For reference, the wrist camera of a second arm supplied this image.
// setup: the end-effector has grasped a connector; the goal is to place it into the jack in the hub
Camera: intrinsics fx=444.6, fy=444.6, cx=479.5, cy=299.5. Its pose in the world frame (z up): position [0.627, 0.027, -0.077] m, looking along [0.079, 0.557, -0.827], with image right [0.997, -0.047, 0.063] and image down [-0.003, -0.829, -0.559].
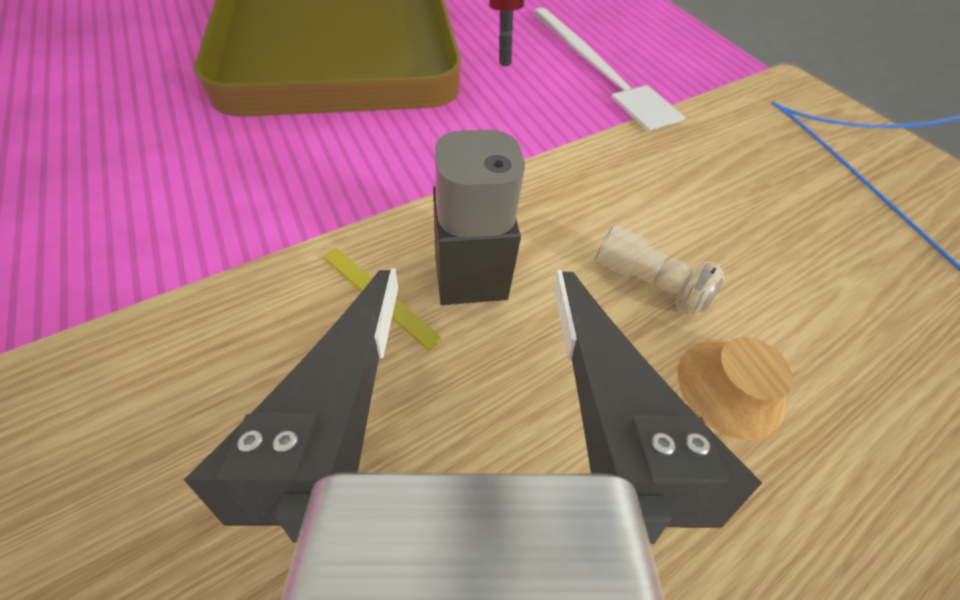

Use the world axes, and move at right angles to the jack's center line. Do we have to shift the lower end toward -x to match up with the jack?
no
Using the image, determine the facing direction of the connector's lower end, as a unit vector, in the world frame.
[0.08, -0.13, -0.99]
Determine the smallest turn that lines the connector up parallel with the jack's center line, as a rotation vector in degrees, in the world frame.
[7, 4, 0]
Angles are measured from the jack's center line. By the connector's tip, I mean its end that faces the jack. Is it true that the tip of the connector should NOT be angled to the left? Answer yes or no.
no
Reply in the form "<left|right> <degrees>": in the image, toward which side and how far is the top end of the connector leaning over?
left 5
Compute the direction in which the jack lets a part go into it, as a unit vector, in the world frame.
[0.00, 0.00, -1.00]
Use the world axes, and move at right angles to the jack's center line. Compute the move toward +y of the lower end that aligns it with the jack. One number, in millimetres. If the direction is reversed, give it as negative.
0.0
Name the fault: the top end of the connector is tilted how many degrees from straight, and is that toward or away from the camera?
7 degrees away from the camera
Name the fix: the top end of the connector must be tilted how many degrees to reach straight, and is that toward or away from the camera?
7 degrees toward the camera
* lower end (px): (505, 64)
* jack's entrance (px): (497, 163)
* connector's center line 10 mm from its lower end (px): (506, 23)
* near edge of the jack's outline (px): (497, 167)
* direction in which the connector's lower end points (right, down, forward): [0.02, 0.66, 0.75]
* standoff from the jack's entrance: 33.3 mm
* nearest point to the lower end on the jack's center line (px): (509, 65)
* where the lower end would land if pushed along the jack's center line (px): (494, 163)
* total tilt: 9 degrees
